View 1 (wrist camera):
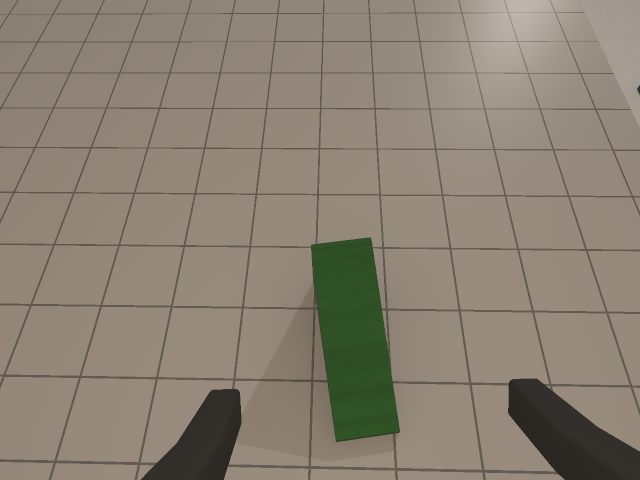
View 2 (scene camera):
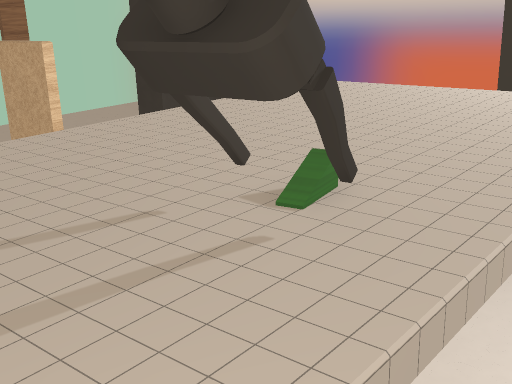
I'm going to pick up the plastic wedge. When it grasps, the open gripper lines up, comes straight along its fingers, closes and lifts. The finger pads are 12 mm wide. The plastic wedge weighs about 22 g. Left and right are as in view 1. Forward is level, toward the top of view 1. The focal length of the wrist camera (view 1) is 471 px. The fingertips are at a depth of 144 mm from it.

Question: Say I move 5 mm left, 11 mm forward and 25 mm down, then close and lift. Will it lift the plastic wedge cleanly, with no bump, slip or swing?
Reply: Yes.

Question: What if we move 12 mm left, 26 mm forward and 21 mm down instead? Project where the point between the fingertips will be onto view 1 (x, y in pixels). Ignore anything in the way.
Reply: [334, 344]

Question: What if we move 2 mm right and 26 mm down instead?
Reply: [373, 420]
